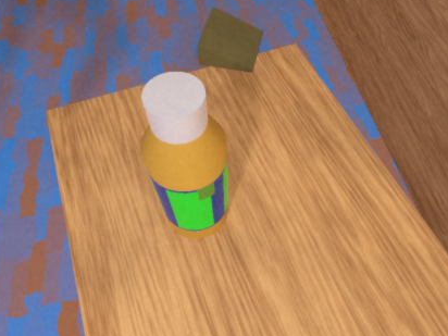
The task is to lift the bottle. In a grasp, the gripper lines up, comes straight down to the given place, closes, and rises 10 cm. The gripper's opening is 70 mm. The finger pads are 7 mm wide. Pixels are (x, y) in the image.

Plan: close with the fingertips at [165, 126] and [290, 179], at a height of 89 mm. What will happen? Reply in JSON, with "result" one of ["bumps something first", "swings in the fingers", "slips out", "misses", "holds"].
{"result": "bumps something first"}
